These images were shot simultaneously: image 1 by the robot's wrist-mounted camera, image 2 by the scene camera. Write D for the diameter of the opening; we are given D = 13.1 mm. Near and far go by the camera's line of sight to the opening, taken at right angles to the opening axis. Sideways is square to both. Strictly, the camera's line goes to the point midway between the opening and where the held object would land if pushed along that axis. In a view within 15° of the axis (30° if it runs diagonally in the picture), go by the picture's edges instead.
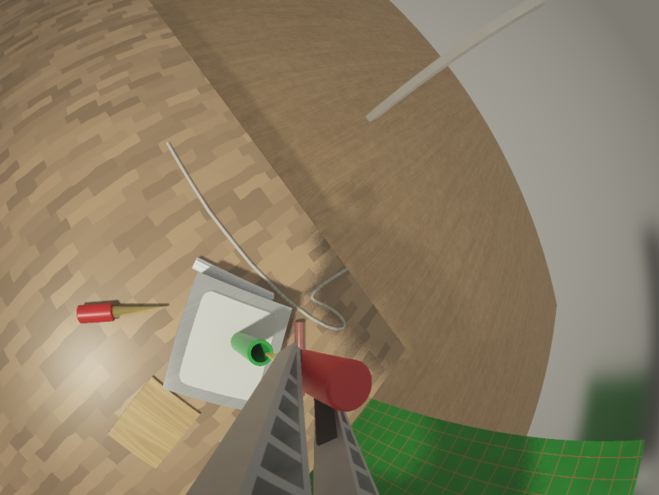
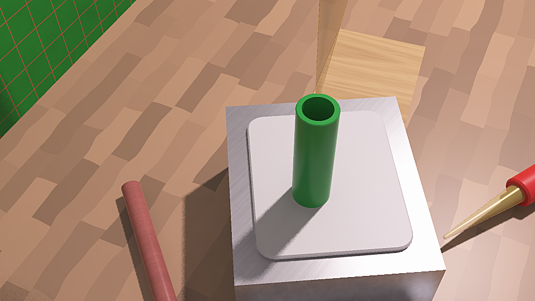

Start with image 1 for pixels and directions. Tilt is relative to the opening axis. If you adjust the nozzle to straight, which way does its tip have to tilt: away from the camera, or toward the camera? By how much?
Toward the camera, 3 degrees
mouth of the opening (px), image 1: x=260, y=353
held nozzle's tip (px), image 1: x=267, y=354
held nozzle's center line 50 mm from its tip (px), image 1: x=298, y=367
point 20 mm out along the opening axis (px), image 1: x=270, y=358
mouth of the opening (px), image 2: x=318, y=108
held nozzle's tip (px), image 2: x=318, y=92
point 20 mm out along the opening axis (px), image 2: x=321, y=72
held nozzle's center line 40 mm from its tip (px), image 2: x=331, y=10
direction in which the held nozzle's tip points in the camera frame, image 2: [-0.05, 0.61, 0.79]
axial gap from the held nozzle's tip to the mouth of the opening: 10.6 mm
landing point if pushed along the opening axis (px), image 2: x=316, y=111
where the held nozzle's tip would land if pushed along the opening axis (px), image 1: x=262, y=351

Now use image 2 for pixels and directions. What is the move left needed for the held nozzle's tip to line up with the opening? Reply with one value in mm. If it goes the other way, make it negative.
-0.5
